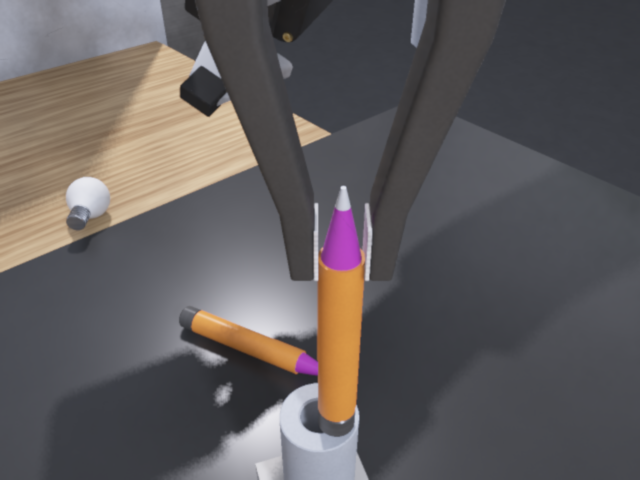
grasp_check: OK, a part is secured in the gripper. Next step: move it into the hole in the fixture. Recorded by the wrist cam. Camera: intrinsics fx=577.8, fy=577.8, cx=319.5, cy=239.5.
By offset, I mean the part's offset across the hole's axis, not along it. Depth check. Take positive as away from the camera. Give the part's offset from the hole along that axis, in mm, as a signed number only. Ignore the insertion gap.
-3
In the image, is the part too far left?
No
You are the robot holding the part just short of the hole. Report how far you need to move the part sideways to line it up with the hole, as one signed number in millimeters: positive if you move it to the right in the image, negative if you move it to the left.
-6 mm
